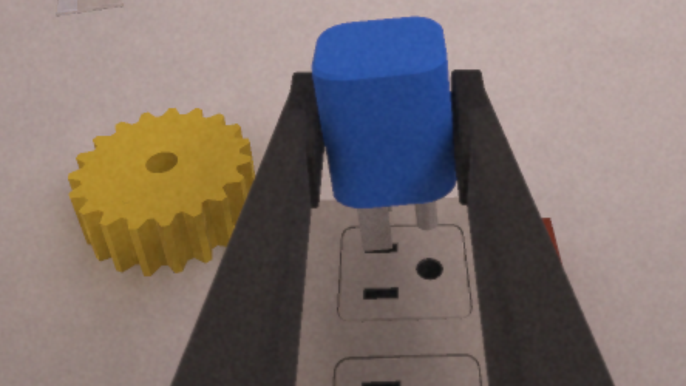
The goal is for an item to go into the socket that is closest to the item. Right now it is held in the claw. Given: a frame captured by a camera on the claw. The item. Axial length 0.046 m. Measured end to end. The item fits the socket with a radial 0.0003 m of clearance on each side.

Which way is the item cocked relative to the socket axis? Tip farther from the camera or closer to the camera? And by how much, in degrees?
closer, 8 degrees
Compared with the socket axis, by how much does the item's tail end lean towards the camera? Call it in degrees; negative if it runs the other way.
-8
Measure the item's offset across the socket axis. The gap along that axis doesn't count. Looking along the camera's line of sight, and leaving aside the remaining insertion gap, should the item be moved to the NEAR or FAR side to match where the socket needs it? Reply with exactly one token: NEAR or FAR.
NEAR
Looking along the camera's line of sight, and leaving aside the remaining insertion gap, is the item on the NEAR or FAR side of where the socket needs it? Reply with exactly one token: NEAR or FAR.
FAR
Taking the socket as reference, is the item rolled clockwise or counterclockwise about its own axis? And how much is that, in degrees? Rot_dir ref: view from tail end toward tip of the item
0 degrees
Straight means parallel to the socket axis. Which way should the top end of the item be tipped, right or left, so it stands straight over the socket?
It should be tipped right.
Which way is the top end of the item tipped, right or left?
It's tipped left.
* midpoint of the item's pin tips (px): (401, 227)
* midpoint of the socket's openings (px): (403, 269)
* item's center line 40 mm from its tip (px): (382, 69)
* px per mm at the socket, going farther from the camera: 3.6
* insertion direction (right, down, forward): [-0.01, 0.81, 0.58]
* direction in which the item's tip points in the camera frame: [0.09, 0.88, 0.46]
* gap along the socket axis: 9 mm
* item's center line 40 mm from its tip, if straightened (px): (401, 84)
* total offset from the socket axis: 4 mm
